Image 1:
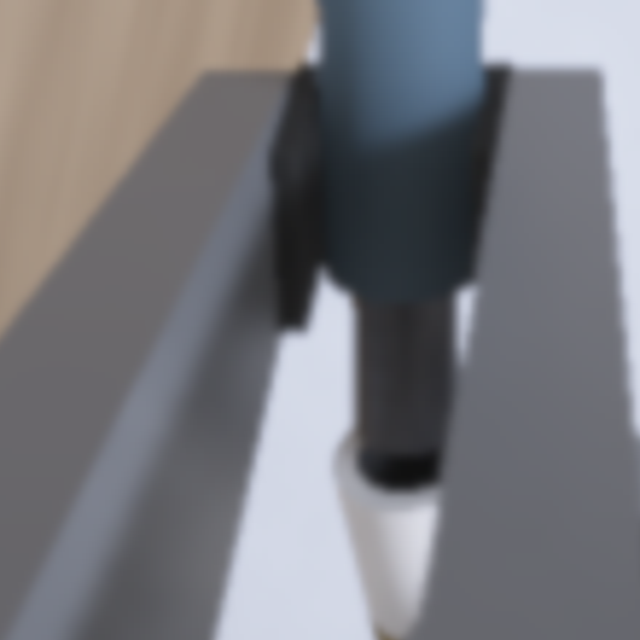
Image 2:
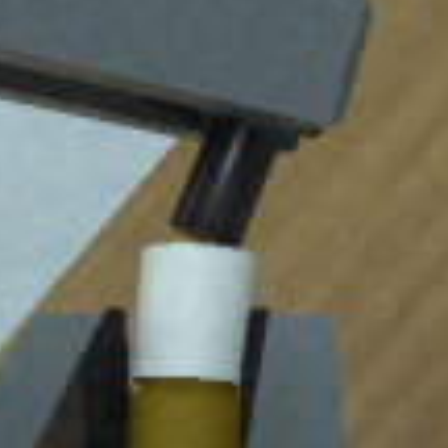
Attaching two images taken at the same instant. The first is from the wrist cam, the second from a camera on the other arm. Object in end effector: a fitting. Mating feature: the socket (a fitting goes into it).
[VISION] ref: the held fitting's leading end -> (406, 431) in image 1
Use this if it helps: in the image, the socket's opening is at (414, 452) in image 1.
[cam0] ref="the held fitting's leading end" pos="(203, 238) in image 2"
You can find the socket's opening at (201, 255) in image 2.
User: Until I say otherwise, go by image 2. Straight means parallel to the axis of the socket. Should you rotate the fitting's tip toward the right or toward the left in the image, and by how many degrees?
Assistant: Toward the right, 17°
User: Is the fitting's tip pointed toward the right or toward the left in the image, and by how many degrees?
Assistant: Toward the left, 17°
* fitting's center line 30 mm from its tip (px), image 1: (401, 55)
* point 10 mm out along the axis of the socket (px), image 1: (391, 351)
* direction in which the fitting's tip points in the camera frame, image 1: [-0.01, 0.97, 0.23]
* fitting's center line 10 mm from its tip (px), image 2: (237, 154)
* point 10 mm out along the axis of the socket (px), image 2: (208, 166)
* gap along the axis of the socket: 2 mm
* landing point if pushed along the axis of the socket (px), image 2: (202, 256)
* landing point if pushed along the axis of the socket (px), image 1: (411, 450)
